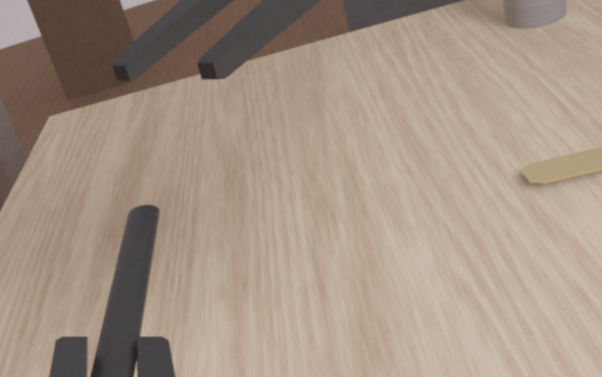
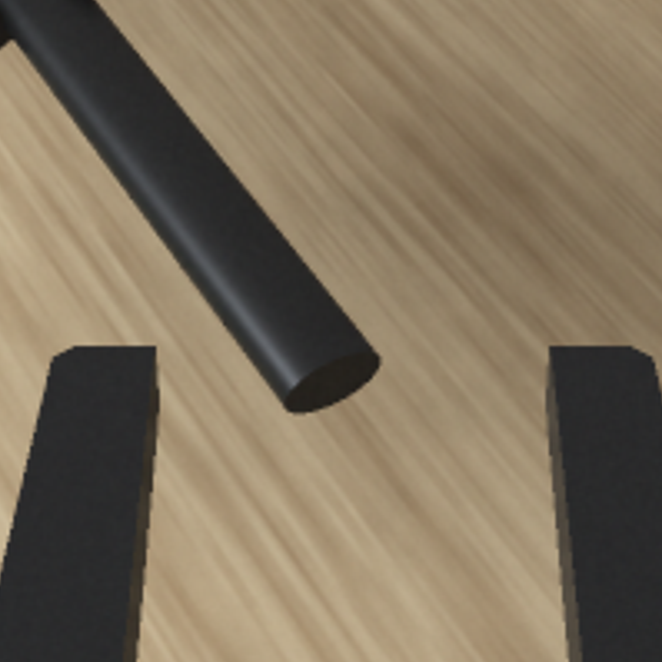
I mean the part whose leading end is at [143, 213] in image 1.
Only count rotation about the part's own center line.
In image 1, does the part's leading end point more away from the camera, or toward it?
Away

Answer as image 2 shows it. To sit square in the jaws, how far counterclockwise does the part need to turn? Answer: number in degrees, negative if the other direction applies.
20

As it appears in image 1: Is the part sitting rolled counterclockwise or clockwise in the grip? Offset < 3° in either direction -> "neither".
Counterclockwise

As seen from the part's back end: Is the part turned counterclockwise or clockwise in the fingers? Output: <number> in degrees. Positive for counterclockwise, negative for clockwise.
20

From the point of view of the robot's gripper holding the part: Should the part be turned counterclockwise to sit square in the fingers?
No
